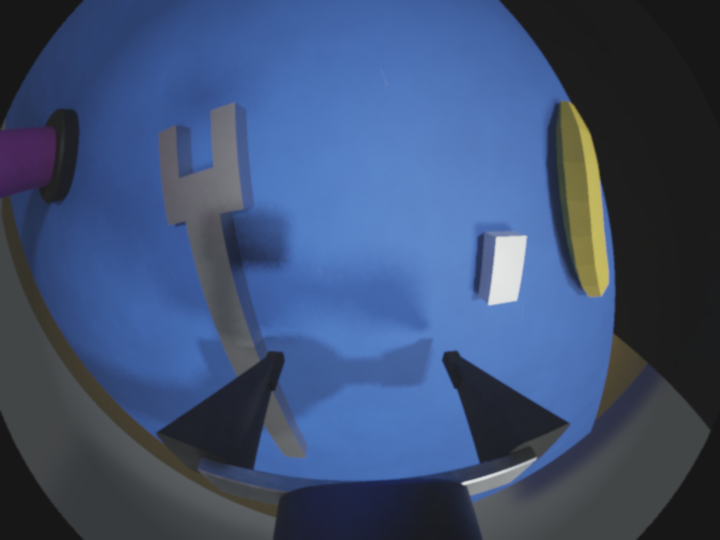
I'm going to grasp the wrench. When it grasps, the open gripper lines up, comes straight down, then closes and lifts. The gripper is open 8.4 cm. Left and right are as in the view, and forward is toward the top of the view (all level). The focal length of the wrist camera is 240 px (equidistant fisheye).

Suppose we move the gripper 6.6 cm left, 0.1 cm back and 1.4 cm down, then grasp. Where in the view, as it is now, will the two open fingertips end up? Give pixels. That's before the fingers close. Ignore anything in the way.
[197, 334] and [321, 345]

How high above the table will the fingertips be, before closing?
0.7 cm

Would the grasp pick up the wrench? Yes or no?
Yes

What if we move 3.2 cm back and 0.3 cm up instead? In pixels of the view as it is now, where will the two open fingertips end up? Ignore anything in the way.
[293, 399] and [433, 397]

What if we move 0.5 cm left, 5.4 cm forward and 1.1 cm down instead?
[265, 249] and [441, 252]
